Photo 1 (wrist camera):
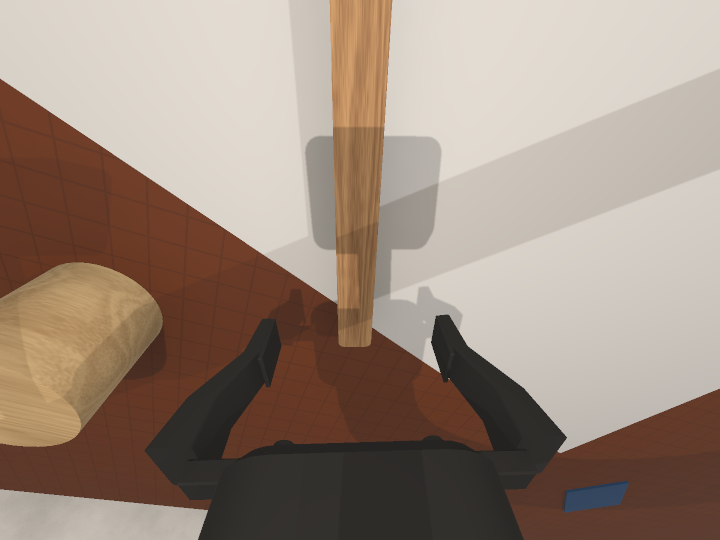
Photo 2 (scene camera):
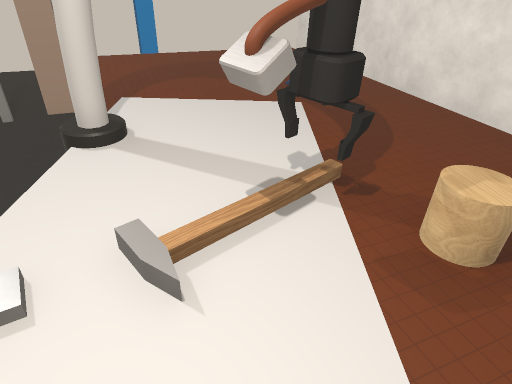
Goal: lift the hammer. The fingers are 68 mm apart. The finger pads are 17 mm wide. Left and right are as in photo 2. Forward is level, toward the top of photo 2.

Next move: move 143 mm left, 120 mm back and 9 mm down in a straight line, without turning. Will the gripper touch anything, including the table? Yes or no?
No
